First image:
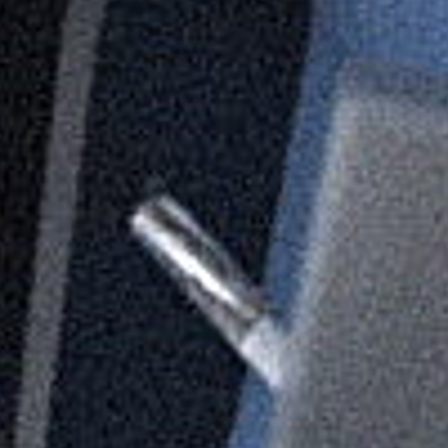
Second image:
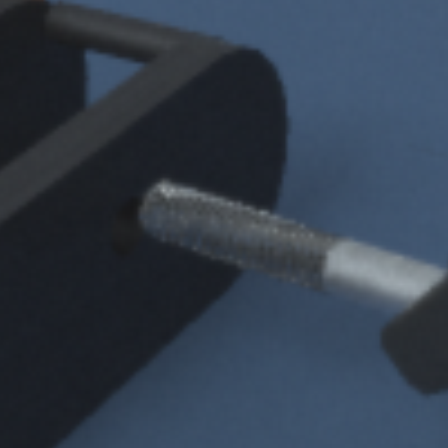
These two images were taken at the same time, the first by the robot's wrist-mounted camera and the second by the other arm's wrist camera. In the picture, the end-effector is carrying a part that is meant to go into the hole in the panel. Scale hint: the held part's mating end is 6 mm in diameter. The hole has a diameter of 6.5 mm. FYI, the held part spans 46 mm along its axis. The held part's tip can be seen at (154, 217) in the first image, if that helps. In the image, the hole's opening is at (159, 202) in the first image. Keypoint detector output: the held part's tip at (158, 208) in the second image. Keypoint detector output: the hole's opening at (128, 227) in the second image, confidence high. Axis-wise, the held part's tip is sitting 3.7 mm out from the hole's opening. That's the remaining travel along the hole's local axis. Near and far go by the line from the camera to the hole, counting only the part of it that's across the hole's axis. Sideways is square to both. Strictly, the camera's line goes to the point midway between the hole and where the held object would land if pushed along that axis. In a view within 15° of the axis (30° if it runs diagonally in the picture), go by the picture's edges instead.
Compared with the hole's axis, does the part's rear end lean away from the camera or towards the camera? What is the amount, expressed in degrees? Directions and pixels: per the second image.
towards, 8°

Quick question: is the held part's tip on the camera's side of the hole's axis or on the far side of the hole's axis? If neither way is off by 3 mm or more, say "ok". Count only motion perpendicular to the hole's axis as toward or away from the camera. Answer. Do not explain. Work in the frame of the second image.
ok

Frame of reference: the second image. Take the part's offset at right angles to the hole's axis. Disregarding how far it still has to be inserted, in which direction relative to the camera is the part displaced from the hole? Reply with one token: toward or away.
toward

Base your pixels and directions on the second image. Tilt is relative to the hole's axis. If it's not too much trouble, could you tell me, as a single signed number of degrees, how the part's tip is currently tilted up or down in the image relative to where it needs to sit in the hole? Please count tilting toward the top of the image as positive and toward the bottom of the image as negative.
+2°

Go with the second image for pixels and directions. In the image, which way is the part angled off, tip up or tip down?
Tip up

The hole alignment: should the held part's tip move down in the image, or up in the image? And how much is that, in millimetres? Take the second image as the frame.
down, 2.7 mm

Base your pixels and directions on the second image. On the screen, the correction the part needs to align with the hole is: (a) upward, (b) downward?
(b) downward
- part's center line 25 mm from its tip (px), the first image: (274, 347)
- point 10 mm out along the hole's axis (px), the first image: (209, 238)
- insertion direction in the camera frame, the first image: [-0.64, -0.48, 0.60]
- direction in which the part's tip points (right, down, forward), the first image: [-0.57, -0.60, 0.56]
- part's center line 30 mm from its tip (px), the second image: (395, 285)
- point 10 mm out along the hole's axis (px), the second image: (211, 249)
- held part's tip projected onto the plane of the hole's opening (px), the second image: (127, 200)
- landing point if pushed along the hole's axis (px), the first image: (136, 204)
